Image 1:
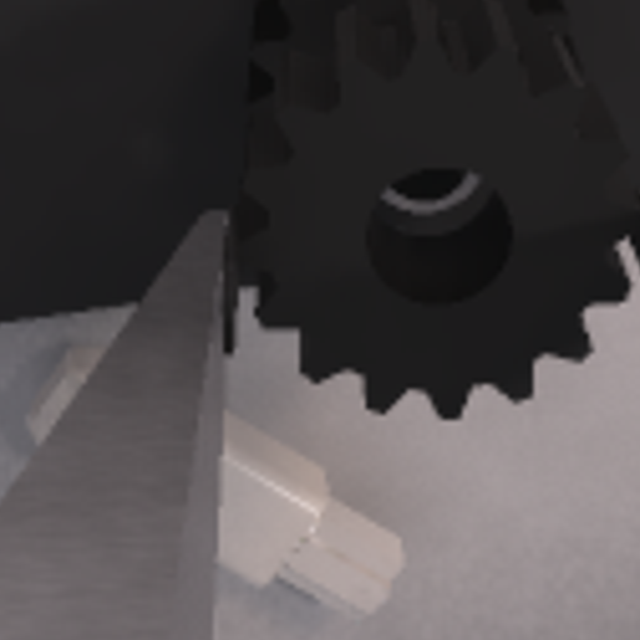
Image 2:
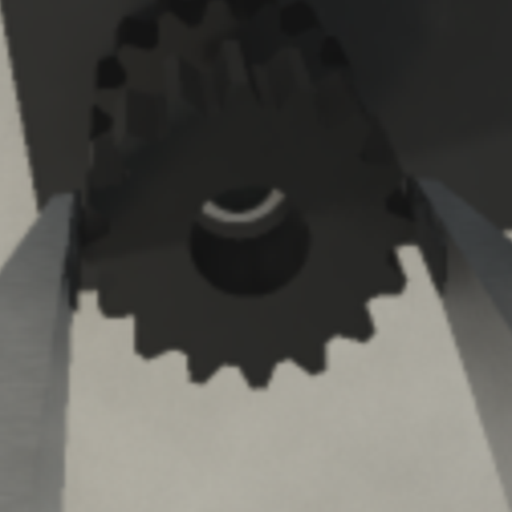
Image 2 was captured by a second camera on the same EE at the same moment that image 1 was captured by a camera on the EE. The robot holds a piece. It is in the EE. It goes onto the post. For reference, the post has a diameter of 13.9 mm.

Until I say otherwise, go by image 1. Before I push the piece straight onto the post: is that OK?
Yes. It's lined up and straight, so push it straight on.

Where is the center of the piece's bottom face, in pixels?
(427,173)

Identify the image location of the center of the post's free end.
(425,160)

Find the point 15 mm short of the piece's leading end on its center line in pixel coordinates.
(436,224)

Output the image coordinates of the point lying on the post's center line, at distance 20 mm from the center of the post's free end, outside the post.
(437,235)

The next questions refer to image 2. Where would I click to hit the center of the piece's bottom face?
(240,187)

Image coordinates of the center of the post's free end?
(238,178)

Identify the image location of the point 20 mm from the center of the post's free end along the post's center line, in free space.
(249,231)

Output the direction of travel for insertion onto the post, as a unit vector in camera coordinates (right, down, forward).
[-0.01, -0.36, 0.93]

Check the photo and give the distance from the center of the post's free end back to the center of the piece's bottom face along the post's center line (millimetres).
3.8 mm

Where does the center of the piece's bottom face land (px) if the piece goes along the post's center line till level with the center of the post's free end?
(238,178)

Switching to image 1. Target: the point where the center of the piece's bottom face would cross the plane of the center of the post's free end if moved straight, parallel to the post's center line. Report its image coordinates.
(425,160)
